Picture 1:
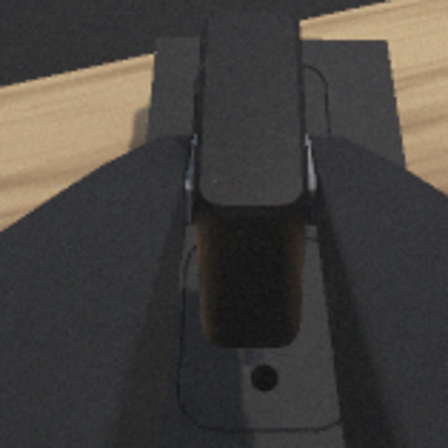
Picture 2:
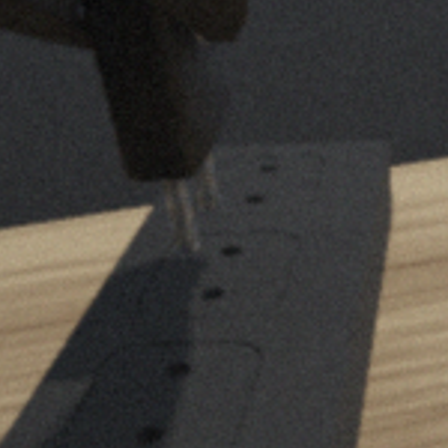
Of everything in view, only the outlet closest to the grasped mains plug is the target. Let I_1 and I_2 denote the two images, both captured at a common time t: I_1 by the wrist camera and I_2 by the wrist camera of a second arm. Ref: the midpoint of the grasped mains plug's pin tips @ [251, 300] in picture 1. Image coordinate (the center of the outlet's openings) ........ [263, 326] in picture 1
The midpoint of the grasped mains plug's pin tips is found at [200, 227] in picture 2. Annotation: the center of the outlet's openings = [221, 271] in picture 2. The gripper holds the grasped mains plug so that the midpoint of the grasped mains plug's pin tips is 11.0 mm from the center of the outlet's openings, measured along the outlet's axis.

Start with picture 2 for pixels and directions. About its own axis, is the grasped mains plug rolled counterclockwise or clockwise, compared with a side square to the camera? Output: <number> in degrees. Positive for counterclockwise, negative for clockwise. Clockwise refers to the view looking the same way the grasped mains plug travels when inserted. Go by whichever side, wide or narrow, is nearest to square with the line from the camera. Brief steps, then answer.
Across its bottom, its midline runs from [190, 227] to [210, 226]
Square to the camera, that would run from [190, 229] to [210, 225]
So it's rolled about 18° clockwise
Final answer: -18
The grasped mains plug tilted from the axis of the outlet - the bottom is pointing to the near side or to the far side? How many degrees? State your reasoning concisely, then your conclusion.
Bottom at [200, 227]
30 mm back along its center line: [169, 83]
If it were straight, that would be at [174, 82]
The difference has a component of 0.9 px to the near side
At about 1.56 px/mm, that's 0.9 / 1.56 = 0.6 mm
Its back end leans asin(0.6 / 30) = 1° that way, so its bottom points to the far side
Final answer: Far side, 1°
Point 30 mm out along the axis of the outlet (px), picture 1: [269, 232]
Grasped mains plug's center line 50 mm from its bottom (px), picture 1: [251, 118]
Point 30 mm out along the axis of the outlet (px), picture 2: [198, 135]
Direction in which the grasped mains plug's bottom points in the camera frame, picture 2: [0.10, 0.82, 0.56]
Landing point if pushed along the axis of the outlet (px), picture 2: [208, 274]
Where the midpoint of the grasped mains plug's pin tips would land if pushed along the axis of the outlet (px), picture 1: [249, 331]
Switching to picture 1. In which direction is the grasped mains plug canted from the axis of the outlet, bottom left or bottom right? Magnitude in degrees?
Right, 1°
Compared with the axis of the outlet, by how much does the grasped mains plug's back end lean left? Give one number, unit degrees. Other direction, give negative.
1
